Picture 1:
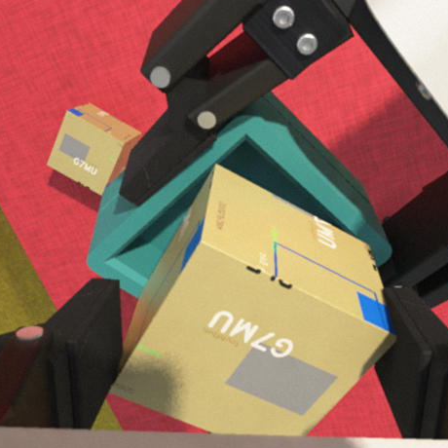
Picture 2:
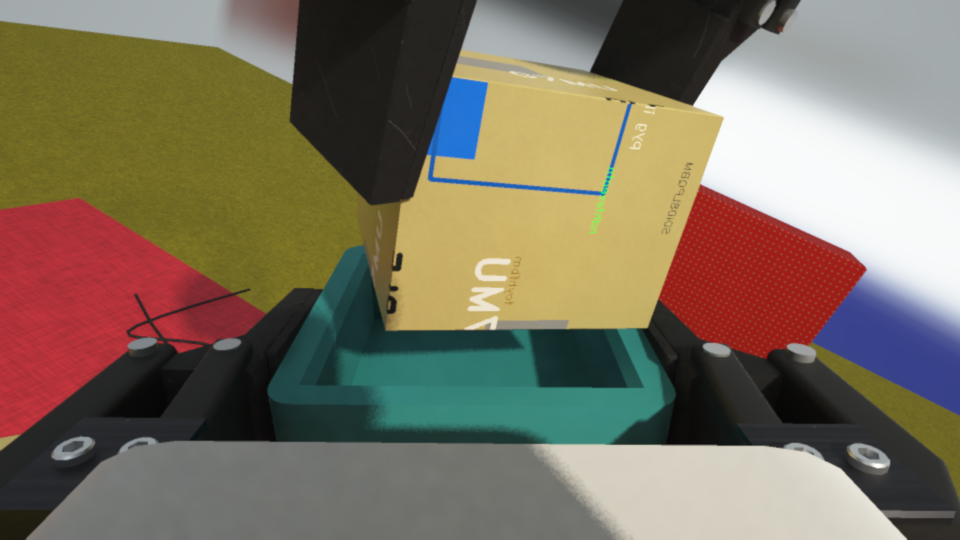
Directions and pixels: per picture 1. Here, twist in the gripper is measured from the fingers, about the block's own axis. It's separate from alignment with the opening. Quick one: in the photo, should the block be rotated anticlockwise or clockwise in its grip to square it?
It should be rotated anticlockwise in its grip.
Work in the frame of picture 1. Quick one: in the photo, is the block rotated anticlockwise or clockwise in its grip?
It's rotated clockwise in its grip.
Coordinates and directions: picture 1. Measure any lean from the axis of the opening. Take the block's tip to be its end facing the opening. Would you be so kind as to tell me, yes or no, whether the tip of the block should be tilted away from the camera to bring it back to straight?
No
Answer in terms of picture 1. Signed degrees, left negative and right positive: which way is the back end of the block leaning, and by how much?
-5°
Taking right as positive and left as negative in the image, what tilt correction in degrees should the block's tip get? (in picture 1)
-5°
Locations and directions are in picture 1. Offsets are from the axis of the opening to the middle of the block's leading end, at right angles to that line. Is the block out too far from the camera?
No
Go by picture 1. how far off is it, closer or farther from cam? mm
closer, 5.0 mm
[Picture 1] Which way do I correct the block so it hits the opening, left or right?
left
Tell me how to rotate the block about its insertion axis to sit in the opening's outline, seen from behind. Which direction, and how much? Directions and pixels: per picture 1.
Clockwise, 17 degrees
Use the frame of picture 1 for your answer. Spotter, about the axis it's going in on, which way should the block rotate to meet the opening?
Clockwise
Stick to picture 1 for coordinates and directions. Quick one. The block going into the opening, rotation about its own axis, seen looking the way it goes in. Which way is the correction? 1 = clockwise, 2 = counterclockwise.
1
